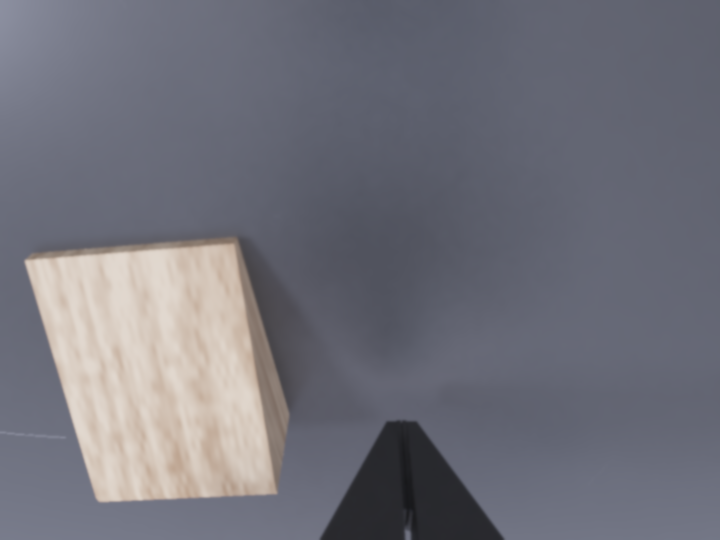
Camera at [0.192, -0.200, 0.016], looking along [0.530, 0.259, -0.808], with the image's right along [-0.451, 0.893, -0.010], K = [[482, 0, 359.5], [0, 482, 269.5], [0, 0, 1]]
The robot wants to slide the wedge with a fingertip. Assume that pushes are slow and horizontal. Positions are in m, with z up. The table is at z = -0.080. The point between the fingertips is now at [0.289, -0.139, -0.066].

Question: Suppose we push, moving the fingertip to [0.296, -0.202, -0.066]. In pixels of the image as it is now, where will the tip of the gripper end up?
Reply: [168, 374]

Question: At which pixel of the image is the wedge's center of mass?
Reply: [177, 391]

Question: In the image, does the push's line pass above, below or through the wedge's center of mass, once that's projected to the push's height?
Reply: Above it

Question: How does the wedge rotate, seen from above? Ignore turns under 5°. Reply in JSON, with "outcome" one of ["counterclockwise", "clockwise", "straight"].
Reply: {"outcome": "counterclockwise"}

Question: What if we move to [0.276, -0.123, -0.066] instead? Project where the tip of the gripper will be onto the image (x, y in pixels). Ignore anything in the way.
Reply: [475, 420]
